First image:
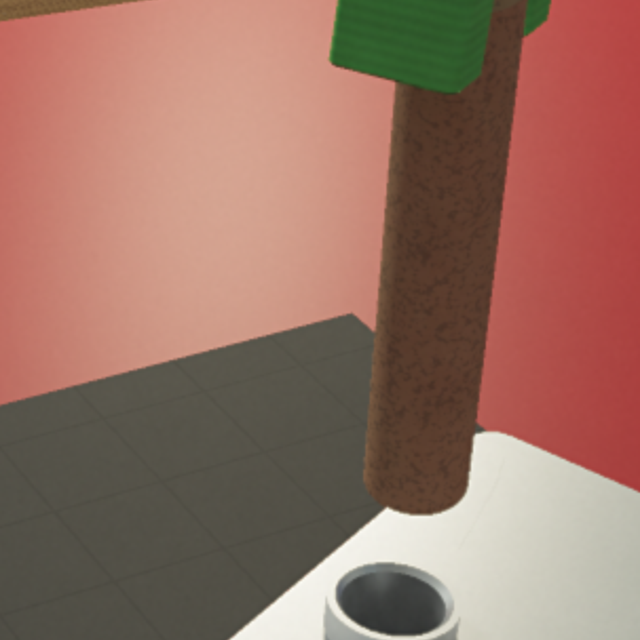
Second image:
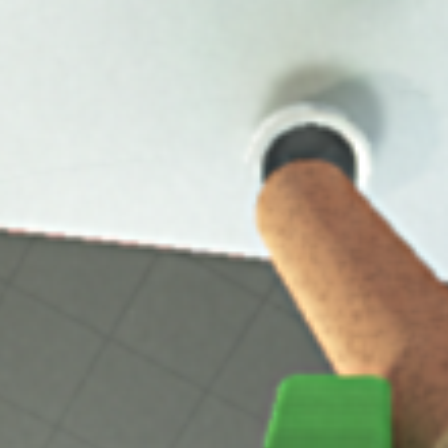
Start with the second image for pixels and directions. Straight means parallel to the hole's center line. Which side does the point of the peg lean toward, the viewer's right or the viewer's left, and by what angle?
The viewer's left, 9°
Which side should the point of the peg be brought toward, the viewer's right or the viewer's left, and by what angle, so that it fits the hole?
The viewer's right, 9°
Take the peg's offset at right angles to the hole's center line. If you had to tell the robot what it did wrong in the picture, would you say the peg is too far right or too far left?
I'd say it's too far left.
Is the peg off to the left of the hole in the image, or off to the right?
It's off to the left.
